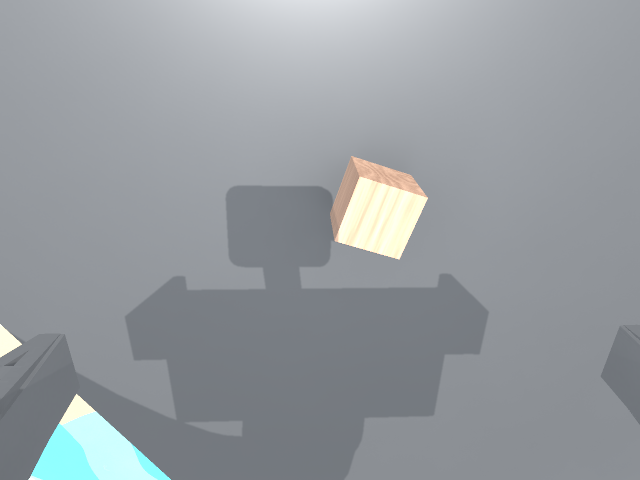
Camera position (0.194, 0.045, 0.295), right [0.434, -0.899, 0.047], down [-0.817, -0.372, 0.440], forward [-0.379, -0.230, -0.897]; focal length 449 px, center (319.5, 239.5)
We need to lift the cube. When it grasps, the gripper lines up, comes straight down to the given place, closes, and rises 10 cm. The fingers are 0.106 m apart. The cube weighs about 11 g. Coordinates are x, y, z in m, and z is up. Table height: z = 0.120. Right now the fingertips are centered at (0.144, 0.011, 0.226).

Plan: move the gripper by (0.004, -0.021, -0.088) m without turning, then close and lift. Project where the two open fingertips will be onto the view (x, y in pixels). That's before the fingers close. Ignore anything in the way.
(239, 209) and (515, 209)

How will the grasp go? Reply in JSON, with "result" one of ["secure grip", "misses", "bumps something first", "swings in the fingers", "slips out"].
{"result": "secure grip"}
